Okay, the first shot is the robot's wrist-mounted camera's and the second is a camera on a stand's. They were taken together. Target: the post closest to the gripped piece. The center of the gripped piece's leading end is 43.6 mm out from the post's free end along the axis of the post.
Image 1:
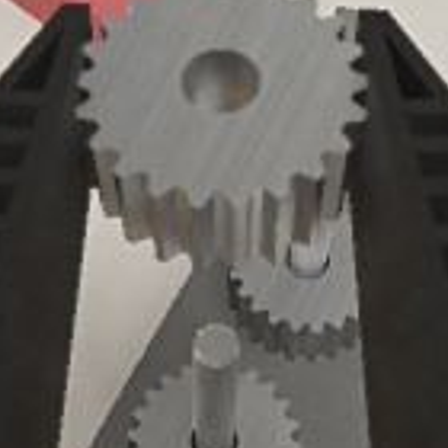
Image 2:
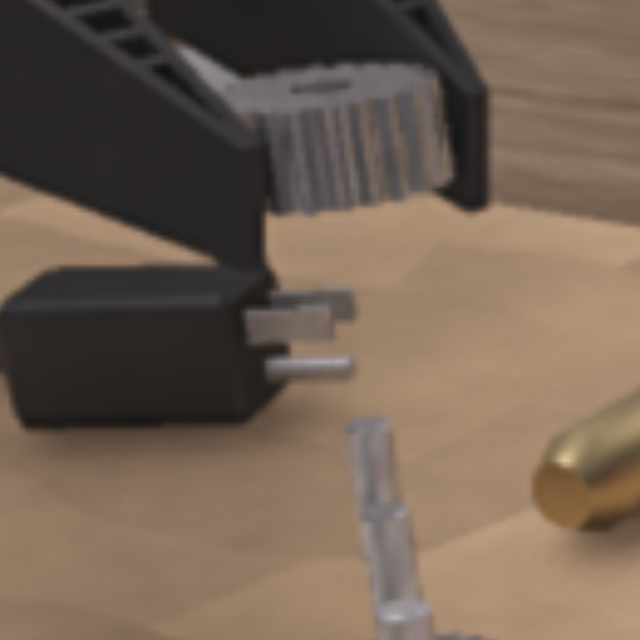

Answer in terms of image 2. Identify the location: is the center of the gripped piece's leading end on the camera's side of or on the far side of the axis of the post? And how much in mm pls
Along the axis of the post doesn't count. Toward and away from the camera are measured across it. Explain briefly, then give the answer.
Image 2: leading end at [336, 188], post at [383, 509]
Image 1: leading end at [221, 153], post at [216, 344]
Let g be the gap along the axis, d the offset away from image 2's camera, and s the offset to the right in image 2
s ≈ 0.7 mm
In image 2 it looks 40.8 mm out along the axis: 0.95 g + 0.32 d = 40.8
In image 1 it looks 20.1 mm out along the axis: 0.42 g - 0.82 d + 0.4 s = 20.1
Solving: g = 43.6 mm, d = -1.9 mm
Answer: camera's side, 1.9 mm
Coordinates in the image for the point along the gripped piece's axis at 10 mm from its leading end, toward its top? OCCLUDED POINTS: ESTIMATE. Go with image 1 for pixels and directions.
[221, 98]
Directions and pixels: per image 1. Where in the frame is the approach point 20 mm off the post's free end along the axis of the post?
[217, 274]
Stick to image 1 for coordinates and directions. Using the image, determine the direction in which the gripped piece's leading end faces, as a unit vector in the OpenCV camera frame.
[0.04, 0.54, 0.84]
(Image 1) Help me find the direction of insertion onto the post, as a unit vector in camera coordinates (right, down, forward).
[0.01, 0.57, 0.82]
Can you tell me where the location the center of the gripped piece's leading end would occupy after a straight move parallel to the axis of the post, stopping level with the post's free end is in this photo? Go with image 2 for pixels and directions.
[389, 512]
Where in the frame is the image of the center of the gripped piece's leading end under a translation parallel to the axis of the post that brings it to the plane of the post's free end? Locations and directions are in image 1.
[217, 332]
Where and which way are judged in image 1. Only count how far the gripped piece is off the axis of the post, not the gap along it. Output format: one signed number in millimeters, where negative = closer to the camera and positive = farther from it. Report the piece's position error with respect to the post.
1.8
